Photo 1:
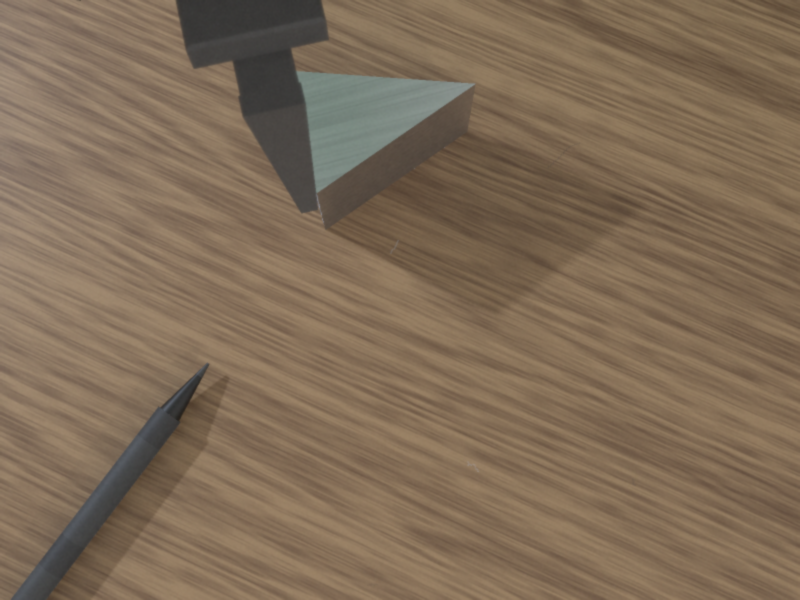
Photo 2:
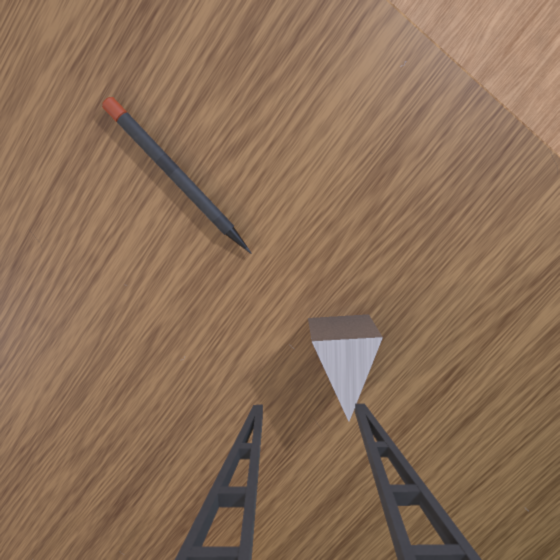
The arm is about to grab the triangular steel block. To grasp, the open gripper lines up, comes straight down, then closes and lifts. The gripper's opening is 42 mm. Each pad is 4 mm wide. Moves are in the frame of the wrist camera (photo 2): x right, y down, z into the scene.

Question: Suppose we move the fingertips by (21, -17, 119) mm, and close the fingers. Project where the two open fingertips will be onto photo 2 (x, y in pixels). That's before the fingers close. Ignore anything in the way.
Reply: (297, 335) and (352, 334)

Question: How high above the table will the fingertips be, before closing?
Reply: 1 mm

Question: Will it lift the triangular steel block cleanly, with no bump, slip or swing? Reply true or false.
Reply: false

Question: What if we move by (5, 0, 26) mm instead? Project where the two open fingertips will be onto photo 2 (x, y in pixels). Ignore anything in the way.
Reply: (273, 392) and (353, 391)

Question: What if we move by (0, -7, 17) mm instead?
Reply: (264, 383) and (348, 382)
